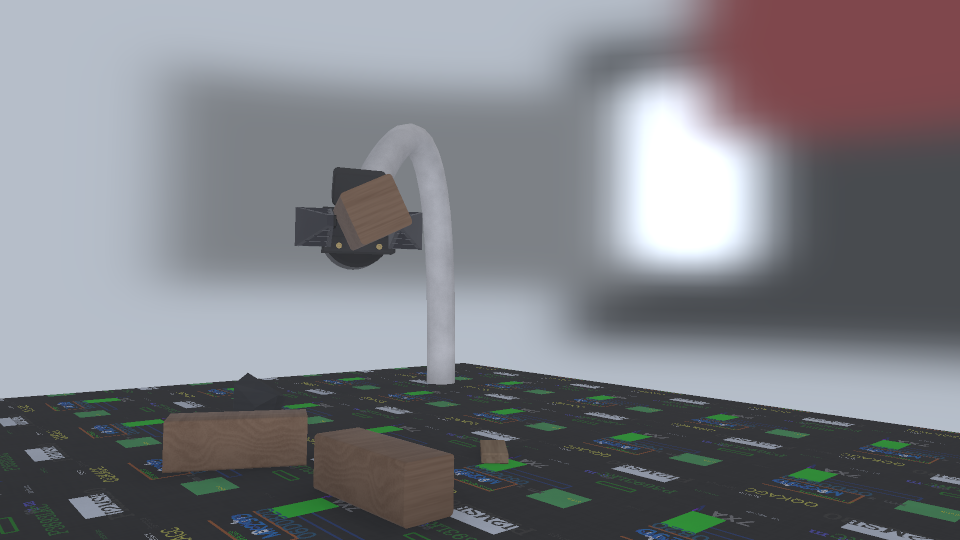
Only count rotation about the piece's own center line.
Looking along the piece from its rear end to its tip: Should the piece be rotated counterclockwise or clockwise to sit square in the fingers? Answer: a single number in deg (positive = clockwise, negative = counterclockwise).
-26
